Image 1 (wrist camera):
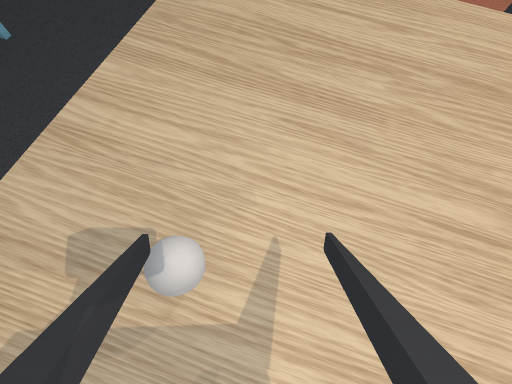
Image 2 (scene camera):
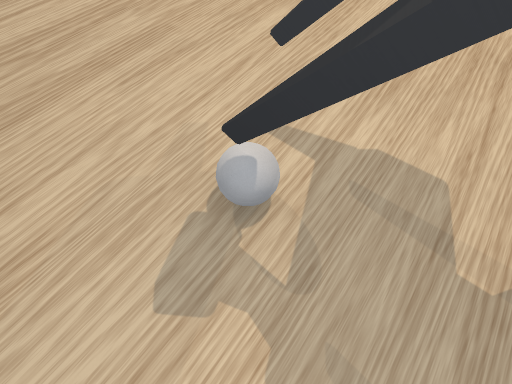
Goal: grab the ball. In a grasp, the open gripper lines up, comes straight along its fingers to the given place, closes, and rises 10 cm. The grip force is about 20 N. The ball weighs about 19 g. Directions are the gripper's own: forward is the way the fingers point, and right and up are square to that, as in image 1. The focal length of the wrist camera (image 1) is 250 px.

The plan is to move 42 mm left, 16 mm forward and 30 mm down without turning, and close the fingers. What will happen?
It's held firmly, and lifts cleanly.

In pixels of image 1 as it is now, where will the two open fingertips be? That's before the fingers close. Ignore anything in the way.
(95, 269) and (249, 267)

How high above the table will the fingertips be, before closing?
24 mm
